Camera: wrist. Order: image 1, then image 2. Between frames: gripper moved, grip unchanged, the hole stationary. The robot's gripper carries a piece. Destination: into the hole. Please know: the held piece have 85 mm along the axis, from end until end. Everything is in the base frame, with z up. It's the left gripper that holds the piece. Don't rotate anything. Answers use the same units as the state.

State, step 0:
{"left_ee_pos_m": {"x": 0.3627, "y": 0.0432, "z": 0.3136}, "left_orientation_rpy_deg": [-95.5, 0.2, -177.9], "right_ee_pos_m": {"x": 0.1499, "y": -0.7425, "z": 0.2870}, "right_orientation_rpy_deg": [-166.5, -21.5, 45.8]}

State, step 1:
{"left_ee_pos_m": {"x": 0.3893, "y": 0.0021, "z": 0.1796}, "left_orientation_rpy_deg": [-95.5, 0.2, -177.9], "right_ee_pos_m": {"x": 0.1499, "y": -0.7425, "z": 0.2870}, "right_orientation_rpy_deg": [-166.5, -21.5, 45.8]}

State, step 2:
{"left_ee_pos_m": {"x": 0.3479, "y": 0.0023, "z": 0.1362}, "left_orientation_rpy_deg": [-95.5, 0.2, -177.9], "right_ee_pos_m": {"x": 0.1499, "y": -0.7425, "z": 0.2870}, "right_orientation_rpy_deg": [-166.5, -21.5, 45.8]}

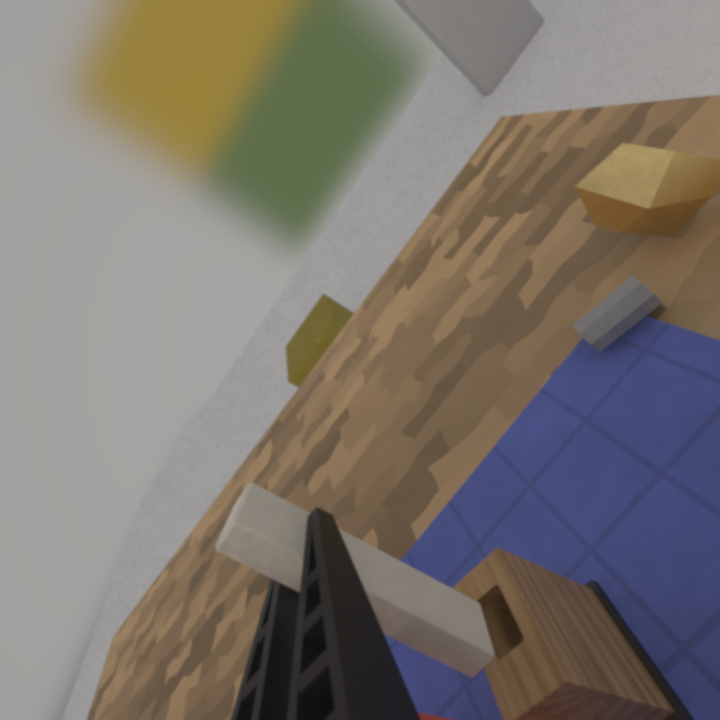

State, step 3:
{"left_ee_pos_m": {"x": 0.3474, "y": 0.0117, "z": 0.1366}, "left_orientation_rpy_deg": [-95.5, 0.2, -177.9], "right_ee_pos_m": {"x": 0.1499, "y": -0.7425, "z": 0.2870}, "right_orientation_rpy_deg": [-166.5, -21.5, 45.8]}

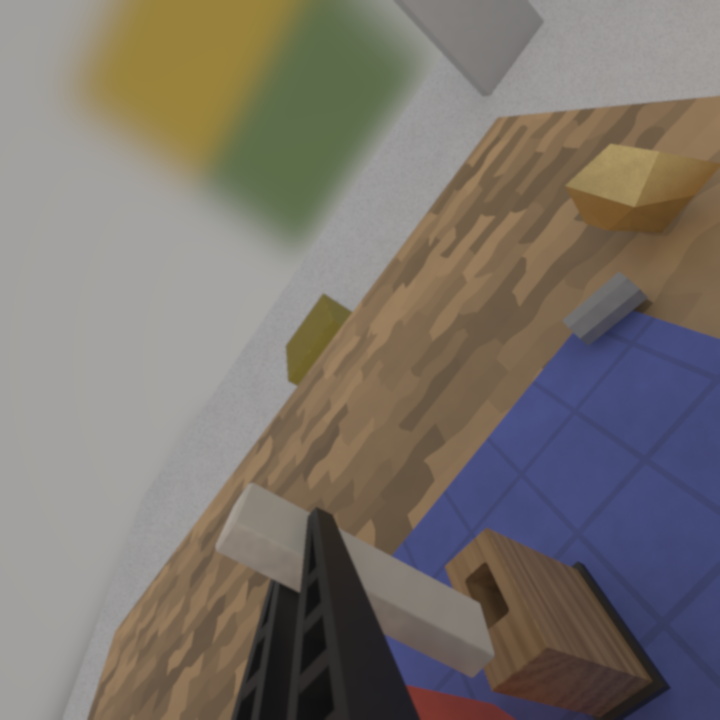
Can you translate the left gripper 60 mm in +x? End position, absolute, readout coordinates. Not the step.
{"x": 0.4074, "y": 0.0117, "z": 0.1366}
